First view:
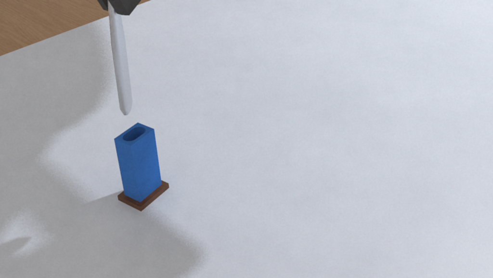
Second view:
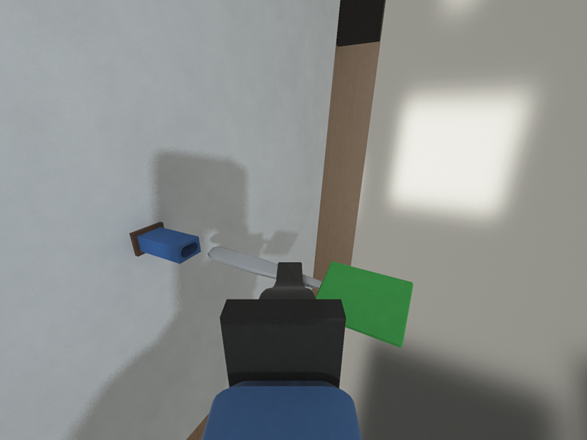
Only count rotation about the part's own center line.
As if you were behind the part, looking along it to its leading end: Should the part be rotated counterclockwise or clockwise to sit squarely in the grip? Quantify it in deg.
23.4 degrees clockwise
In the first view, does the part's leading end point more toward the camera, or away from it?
Away
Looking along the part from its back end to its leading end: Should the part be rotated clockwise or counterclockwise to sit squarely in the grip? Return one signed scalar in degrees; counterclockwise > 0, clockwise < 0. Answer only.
-23.4
